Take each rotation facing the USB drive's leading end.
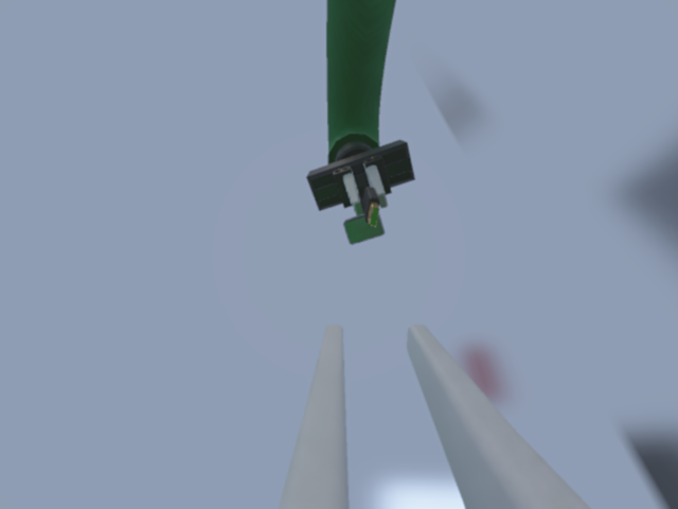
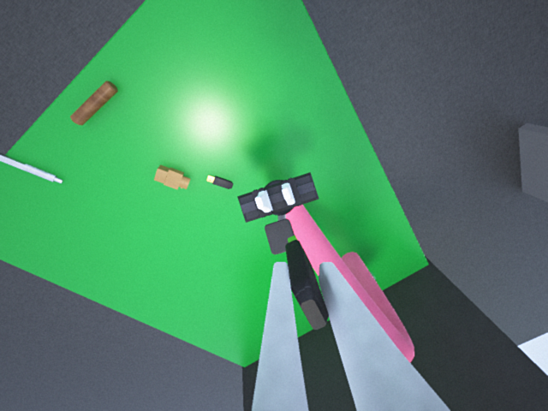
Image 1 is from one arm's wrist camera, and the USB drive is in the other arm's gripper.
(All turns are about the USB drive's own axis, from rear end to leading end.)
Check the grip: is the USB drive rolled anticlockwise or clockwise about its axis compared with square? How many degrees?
Clockwise, 27 deg

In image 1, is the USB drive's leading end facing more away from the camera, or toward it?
Toward

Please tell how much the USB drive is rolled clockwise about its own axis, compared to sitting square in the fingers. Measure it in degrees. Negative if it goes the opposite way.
27

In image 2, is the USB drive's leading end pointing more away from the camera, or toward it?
Away
